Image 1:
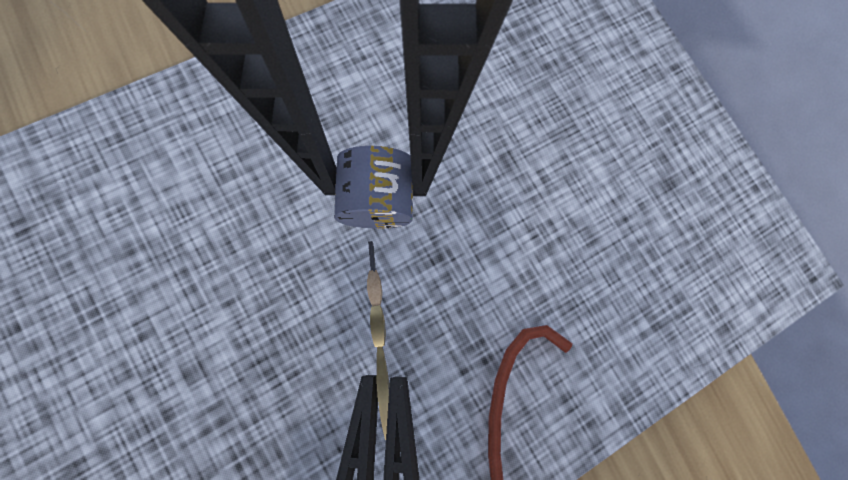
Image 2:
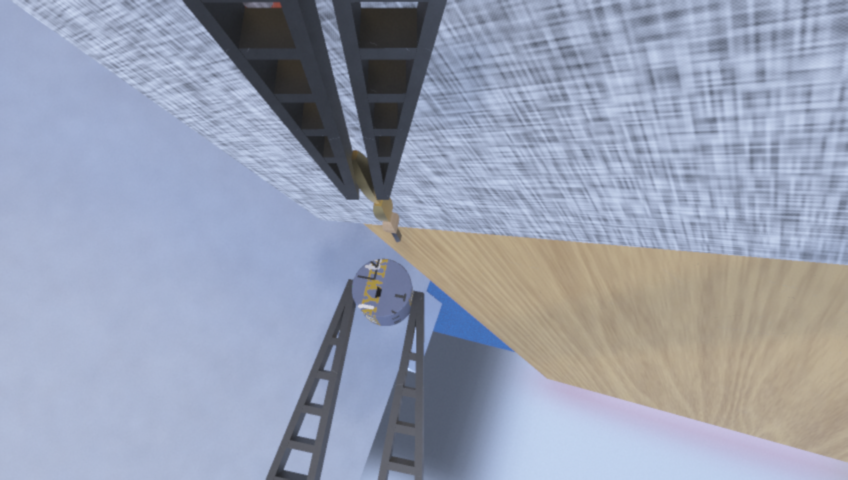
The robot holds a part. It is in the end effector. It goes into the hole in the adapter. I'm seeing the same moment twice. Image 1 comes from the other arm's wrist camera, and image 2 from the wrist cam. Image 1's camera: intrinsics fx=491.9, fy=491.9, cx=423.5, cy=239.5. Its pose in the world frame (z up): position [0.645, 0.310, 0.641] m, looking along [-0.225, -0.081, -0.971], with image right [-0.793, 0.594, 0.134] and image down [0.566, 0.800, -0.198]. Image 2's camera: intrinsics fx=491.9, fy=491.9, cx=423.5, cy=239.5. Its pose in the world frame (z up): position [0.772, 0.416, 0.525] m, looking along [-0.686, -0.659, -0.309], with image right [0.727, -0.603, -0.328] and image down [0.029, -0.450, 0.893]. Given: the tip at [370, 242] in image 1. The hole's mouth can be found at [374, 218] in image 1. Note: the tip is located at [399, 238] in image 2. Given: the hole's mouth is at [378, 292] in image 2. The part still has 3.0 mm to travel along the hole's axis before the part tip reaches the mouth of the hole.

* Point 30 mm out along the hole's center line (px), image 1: [371, 313]
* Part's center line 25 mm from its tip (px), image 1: [376, 310]
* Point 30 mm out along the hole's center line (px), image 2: [368, 272]
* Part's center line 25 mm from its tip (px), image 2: [386, 214]
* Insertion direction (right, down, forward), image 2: [0.03, 0.35, 0.94]
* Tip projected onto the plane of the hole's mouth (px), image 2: [400, 240]
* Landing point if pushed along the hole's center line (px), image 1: [370, 234]
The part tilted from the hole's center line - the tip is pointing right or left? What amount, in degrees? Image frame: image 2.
6° right
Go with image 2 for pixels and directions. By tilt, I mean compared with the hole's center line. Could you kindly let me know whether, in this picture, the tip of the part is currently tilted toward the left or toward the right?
The tip is tilted toward the right.
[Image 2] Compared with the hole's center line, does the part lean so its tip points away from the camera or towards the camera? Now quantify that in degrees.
3° towards
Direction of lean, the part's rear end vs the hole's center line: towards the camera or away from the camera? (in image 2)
Away
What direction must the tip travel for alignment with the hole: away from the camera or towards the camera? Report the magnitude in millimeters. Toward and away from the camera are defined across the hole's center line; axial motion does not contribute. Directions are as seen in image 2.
19 mm towards
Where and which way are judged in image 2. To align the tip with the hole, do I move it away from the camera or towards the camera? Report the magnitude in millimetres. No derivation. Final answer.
19 mm towards
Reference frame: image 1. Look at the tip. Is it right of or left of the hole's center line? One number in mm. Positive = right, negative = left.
-1
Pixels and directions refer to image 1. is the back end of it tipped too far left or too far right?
right
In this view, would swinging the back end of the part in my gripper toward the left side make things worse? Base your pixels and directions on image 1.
No
